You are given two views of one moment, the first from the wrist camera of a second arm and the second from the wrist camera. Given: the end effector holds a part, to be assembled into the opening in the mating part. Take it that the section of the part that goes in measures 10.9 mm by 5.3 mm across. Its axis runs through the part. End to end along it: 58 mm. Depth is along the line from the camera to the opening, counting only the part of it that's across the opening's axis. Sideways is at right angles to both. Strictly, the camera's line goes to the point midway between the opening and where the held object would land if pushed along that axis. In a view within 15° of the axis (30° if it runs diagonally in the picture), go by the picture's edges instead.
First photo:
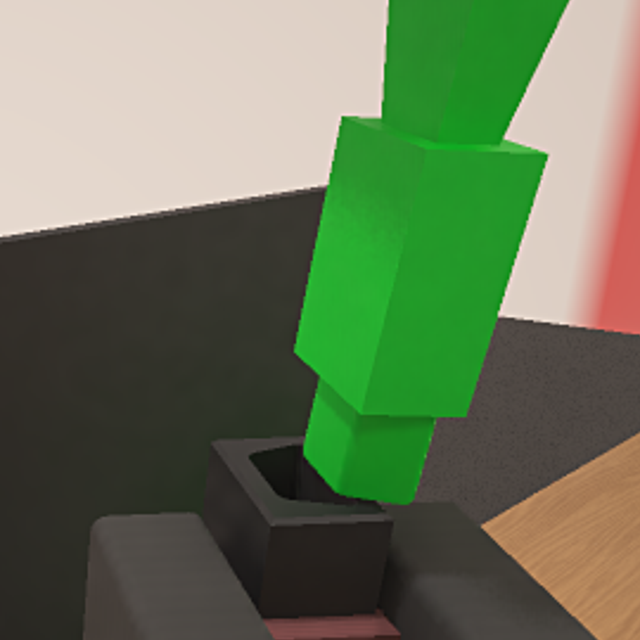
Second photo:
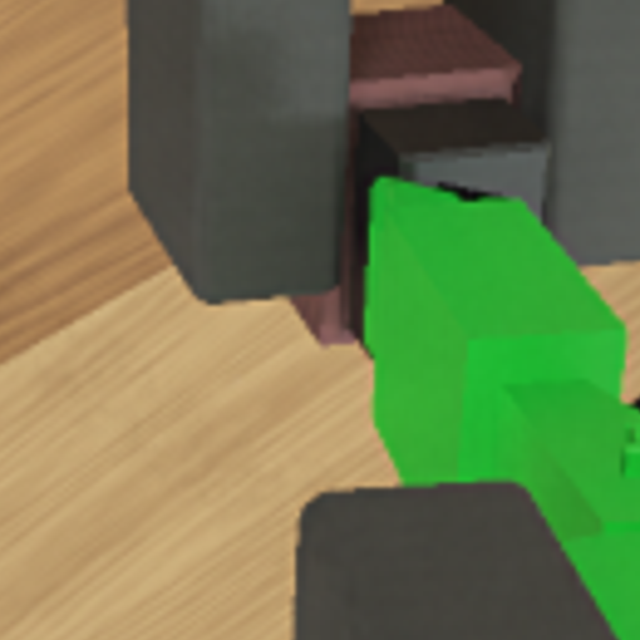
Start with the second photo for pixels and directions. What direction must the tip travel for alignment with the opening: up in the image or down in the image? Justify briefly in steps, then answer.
Tip at (410, 258), opening at (469, 266)
Gap along the axis ≈ 0.4 mm
Pushed straight in, it lands at (408, 255)
Its miss has a component of 13.4 px up in the image
Scale that way ≈ 15.72 px/mm
Offset = 13.4 / 15.72 = 0.9 mm
Answer: Down
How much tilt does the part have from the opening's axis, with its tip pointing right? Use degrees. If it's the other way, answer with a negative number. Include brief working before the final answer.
Tip at (410, 258)
30 mm back along its center line: (561, 499)
If it were straight, that would be at (606, 491)
The difference has a component of 43.2 px left
At about 20.05 px/mm, that's 43.2 / 20.05 = 2.2 mm
Its rear end leans asin(2.2 / 30) = 4° that way, so its tip points right
Answer: 4
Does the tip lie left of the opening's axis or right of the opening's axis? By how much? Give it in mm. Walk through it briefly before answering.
Tip at (410, 258), opening at (469, 266)
Gap along the axis ≈ 0.4 mm
Pushed straight in, it lands at (408, 255)
Its miss has a component of 62.8 px left
Scale that way ≈ 16.32 px/mm
Offset = 62.8 / 16.32 = 3.8 mm
Answer: Left, 3.8 mm
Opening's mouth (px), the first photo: (296, 474)
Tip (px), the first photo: (350, 474)
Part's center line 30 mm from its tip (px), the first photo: (454, 66)
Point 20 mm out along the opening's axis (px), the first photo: (335, 222)
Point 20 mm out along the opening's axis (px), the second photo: (598, 411)
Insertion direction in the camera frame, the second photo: [-0.09, -0.46, 0.88]
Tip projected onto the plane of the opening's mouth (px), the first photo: (350, 478)
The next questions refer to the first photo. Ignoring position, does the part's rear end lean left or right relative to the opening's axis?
Right
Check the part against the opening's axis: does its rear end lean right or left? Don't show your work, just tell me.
Right
